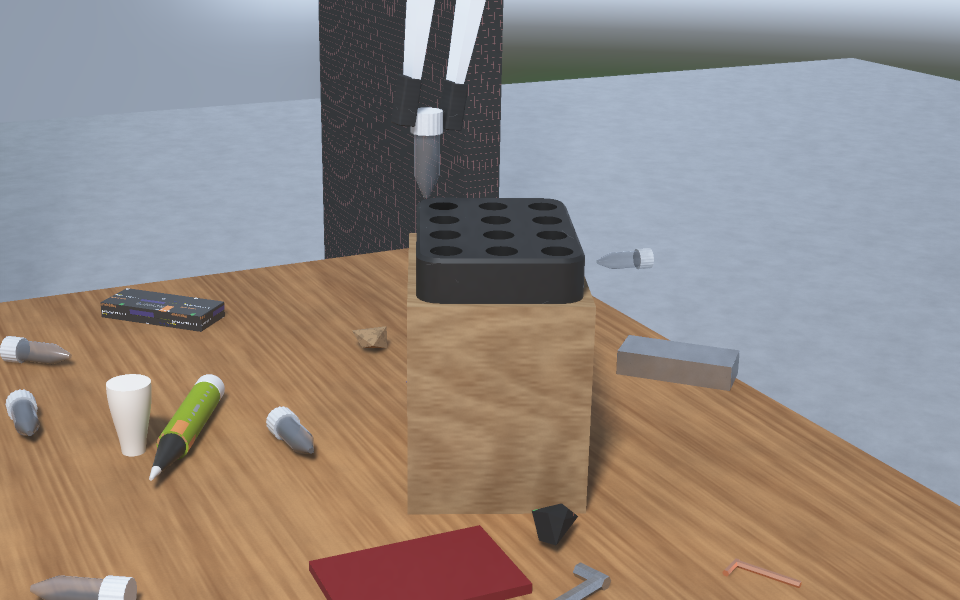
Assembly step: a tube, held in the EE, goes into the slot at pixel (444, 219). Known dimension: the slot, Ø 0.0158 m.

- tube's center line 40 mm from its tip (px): (426, 120)
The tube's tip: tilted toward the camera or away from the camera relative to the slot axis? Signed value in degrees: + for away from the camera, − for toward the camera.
0
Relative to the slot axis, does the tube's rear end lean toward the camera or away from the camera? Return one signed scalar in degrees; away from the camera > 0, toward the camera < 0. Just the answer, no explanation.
0
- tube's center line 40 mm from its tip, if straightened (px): (426, 120)
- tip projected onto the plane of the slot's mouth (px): (426, 222)
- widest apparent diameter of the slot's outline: 30 px
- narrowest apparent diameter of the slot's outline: 8 px
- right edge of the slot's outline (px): (459, 220)
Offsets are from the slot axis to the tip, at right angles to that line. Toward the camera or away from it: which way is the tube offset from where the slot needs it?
Toward
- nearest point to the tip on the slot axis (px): (444, 194)
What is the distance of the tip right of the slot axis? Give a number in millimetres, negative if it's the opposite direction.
-9.3
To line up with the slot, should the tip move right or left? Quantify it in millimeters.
right, 9.3 mm
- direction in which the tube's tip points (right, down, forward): [-0.02, 0.94, 0.34]
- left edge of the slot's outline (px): (429, 219)
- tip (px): (426, 197)
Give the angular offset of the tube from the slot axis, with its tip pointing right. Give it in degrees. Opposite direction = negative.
0
